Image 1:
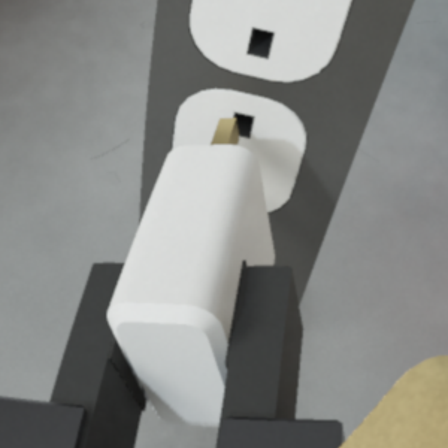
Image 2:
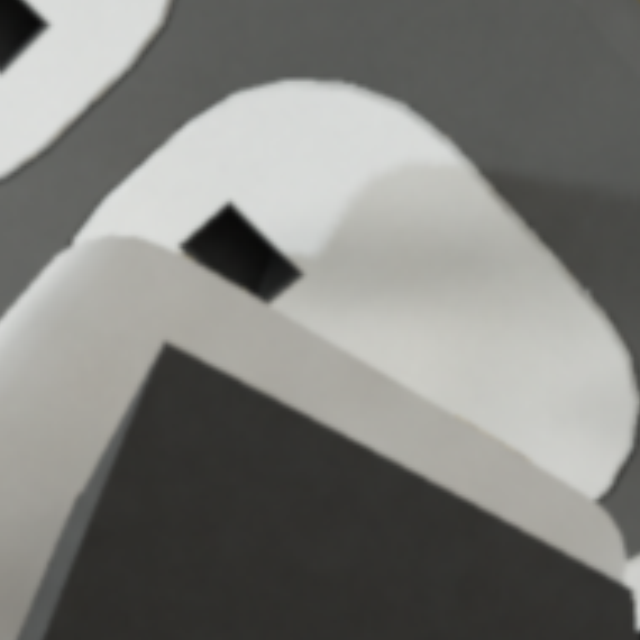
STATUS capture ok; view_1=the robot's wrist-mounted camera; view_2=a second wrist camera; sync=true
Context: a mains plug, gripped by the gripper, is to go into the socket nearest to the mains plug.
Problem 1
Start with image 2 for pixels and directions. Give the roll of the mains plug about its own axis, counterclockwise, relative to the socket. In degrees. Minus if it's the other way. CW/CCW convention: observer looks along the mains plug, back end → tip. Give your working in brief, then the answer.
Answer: Across its tip, its midline runs from (165, 270) to (516, 476)
Matched to the socket, that would run from (202, 225) to (475, 514)
So it's rolled about 18° counterclockwise
Answer: 18
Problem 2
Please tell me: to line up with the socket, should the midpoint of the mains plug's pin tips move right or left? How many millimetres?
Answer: 0.3 mm right
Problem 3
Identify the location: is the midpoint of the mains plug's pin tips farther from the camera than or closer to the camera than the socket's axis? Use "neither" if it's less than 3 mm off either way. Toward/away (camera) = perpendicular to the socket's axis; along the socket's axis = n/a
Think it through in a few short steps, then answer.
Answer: Image 2: tip at (343, 373), socket at (349, 367)
Image 1: tip at (236, 163), socket at (235, 157)
Let g be the gap along the axis, d the offset away from image 2's camera, and s the offset to the right in image 2
s ≈ -0.3 mm
In image 2 it looks 0.5 mm out along the axis: 0.47 g + 0.88 d = 0.5
In image 1 it looks 1.4 mm out along the axis: 0.69 g + 0.45 d + 0.56 s = 1.4
Solving: g = 2.9 mm, d = -1.0 mm
Answer: neither
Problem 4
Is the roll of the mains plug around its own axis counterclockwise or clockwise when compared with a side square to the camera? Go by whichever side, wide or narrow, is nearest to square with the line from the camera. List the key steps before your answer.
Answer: Across its tip, its midline runs from (165, 270) to (516, 476)
Square to the camera, that would run from (152, 301) to (533, 448)
So it's rolled about 10° clockwise
Answer: Clockwise
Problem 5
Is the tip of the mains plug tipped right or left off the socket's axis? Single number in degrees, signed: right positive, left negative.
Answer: 5
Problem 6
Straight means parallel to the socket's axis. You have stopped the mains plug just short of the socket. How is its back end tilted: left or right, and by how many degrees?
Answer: Left, 5°
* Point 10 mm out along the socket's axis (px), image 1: (228, 185)
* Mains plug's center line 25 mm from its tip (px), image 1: (216, 234)
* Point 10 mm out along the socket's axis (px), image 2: (334, 438)
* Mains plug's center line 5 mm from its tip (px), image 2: (330, 406)
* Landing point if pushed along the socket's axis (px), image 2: (347, 354)
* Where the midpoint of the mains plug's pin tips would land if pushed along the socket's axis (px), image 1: (238, 155)
